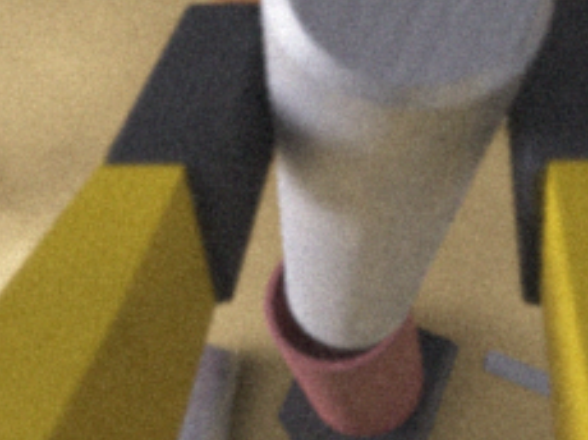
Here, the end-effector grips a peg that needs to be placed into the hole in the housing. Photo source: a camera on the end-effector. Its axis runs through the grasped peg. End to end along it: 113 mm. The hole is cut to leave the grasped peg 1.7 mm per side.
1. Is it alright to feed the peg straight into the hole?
No. Swing the peg's tail end 6.4 deg to the left and 9.7 deg further from the camera, pivoting on its leading end. Move the peg 3.8 mm to the left and 5.1 mm further from the camera. Then slide it straight in.
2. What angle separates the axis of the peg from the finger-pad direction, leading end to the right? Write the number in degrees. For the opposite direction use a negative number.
-9.5
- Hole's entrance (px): (336, 297)
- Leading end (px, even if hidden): (351, 285)
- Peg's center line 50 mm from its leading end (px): (366, 206)
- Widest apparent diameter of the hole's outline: 132 px
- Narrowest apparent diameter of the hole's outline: 122 px
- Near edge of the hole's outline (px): (356, 358)
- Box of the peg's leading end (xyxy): [295, 232, 406, 341]
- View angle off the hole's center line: 21.5 deg
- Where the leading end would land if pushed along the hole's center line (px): (359, 312)
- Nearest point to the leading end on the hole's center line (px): (325, 270)
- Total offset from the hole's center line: 6.4 mm
